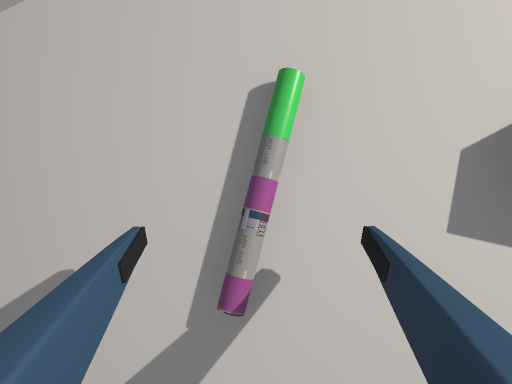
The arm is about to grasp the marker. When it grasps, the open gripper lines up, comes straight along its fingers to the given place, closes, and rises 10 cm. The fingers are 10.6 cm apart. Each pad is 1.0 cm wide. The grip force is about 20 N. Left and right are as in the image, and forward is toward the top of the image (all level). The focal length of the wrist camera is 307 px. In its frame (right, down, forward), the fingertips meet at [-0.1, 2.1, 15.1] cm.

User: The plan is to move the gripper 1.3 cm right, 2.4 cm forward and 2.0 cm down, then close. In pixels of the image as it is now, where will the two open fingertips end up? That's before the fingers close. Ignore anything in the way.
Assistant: [182, 190] and [370, 190]

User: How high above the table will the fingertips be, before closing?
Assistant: 1.1 cm

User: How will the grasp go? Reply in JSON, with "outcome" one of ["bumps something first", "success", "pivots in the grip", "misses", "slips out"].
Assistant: {"outcome": "success"}

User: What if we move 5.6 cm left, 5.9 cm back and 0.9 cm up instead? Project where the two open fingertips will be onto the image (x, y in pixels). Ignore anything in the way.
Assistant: [11, 369] and [248, 368]

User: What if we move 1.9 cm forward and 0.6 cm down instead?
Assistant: [151, 197] and [356, 196]

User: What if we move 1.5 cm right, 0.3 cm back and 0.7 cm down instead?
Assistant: [180, 239] and [386, 239]

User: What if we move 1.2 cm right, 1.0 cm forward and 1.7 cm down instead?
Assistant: [178, 215] and [371, 214]
